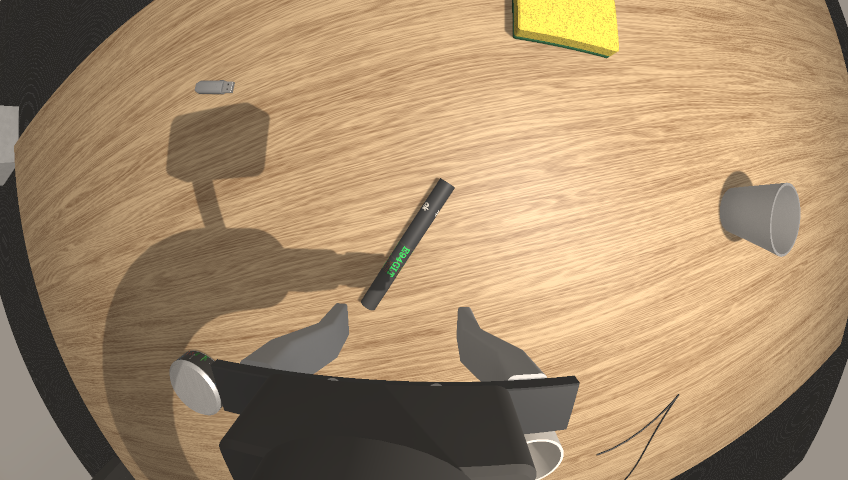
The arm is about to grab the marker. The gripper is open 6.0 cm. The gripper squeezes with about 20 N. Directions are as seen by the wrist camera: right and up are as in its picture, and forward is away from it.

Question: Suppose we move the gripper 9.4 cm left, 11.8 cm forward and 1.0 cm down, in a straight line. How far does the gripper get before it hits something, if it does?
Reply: All the way

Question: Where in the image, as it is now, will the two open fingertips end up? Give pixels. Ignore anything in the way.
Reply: (281, 297) and (340, 300)
